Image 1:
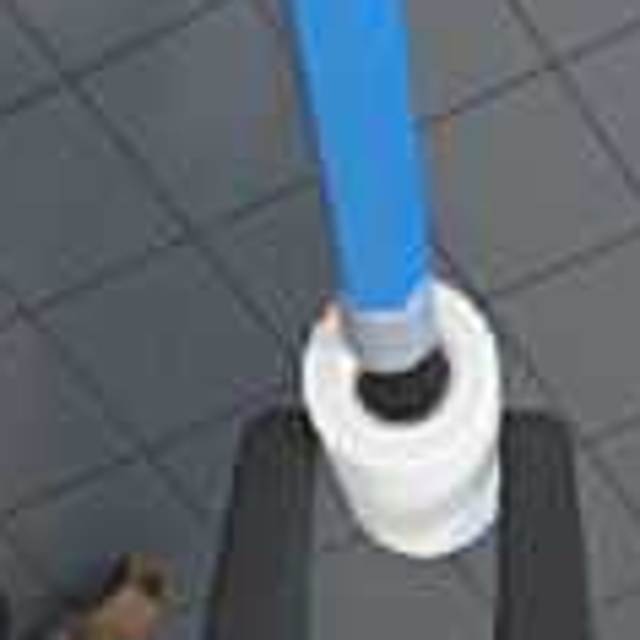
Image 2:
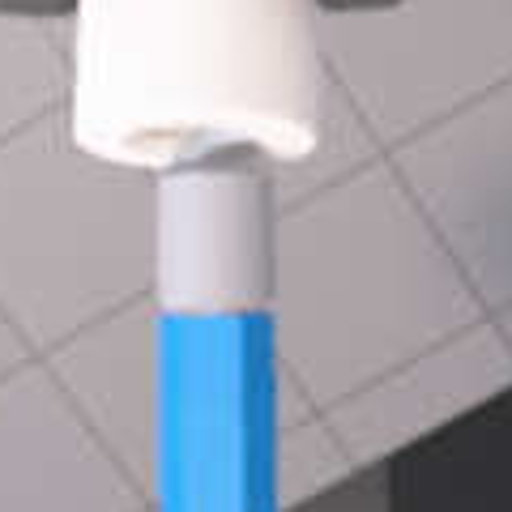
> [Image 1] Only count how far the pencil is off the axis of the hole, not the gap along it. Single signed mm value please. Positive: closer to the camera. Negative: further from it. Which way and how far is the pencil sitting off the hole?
-3
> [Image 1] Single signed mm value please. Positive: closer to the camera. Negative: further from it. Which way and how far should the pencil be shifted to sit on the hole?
3
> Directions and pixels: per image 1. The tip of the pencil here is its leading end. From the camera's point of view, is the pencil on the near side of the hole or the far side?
The far side.
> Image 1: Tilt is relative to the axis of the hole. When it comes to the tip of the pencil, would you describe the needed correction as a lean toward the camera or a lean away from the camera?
Away
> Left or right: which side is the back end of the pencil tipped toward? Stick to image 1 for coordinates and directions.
Right
